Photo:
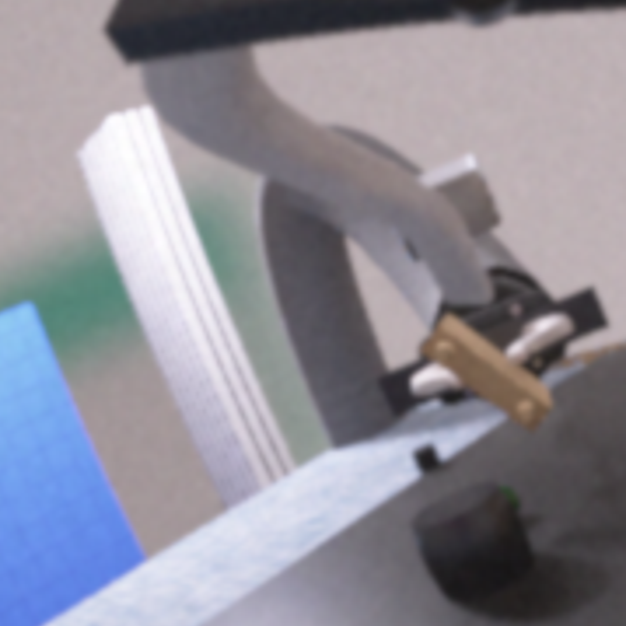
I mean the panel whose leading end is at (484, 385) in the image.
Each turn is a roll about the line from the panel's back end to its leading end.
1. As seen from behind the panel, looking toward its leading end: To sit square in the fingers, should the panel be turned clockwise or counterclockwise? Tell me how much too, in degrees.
30 degrees counterclockwise
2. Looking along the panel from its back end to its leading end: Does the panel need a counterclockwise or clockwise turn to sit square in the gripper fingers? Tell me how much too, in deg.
30 degrees counterclockwise
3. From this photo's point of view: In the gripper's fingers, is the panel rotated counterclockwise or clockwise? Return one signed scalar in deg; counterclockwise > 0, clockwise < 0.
30
